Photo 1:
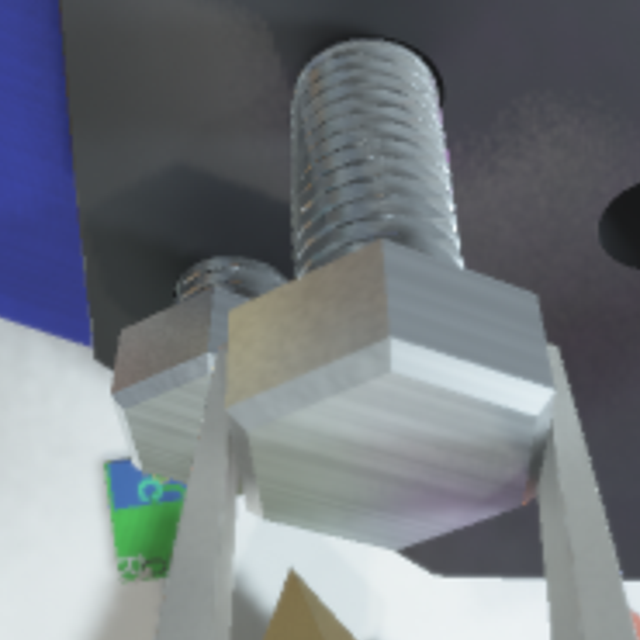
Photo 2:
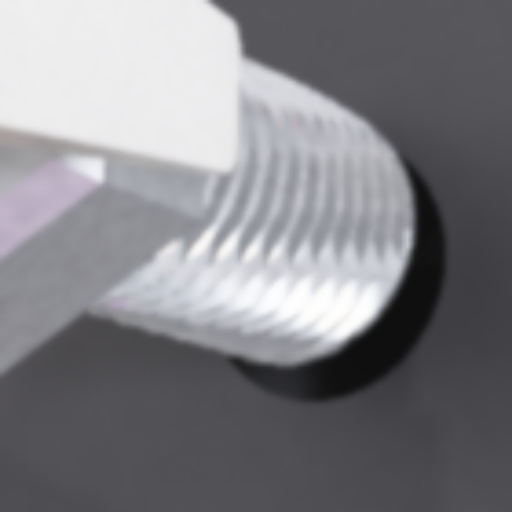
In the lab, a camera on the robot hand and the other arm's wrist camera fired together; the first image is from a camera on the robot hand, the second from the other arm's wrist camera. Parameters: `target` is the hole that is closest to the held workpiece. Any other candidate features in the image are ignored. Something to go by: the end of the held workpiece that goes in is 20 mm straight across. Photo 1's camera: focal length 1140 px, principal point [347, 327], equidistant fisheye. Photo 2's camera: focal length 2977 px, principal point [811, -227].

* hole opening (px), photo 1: [371, 96]
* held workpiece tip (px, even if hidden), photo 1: [364, 94]
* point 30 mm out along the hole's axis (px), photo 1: [375, 248]
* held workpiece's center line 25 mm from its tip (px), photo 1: [374, 220]
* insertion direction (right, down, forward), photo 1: [0.00, -0.75, 0.66]
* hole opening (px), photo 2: [324, 266]
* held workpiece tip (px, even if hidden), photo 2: [297, 232]
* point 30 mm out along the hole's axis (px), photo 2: [121, 195]
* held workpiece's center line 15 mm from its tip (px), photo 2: [207, 196]
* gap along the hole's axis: 3 mm
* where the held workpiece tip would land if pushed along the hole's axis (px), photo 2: [313, 238]
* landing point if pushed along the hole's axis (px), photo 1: [364, 83]
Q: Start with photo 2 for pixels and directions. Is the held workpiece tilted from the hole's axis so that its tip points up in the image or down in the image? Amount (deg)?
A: 1° down
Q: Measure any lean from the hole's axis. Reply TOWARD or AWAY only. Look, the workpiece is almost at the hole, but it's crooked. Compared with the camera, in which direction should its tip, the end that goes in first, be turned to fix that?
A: TOWARD
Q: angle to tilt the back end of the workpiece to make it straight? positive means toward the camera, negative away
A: -2°
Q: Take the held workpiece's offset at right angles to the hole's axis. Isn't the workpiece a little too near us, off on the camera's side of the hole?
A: No
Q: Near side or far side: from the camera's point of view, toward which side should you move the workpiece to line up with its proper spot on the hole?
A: Near side
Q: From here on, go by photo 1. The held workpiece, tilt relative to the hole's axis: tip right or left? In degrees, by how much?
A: 2° left
